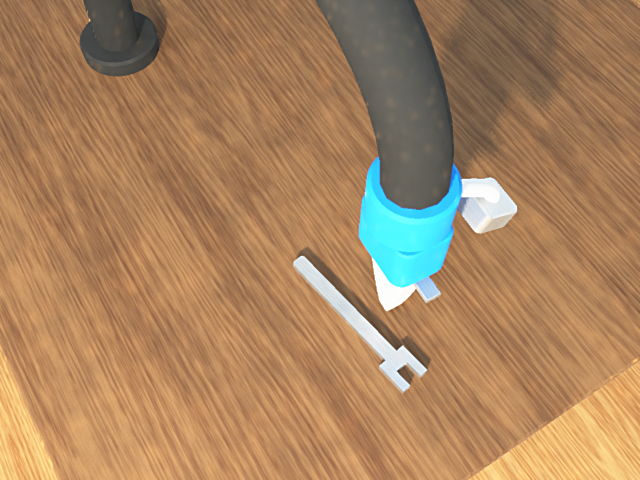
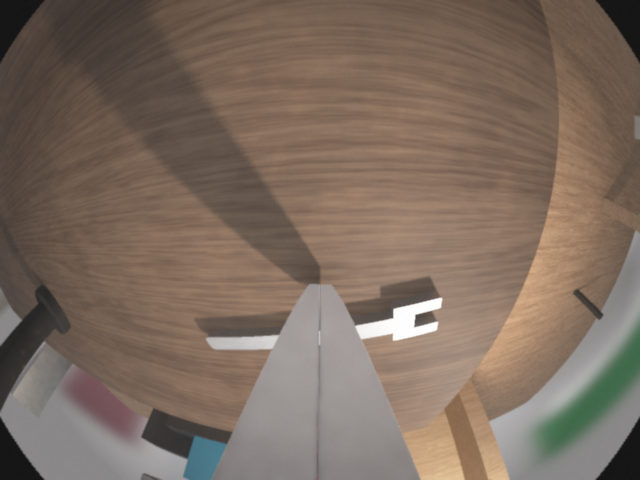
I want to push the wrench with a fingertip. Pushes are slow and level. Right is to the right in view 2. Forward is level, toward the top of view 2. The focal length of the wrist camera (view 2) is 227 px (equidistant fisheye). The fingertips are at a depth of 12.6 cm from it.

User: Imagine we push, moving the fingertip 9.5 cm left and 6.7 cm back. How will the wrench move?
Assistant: It slides, and turns counterclockwise by about 10° (seen from above).
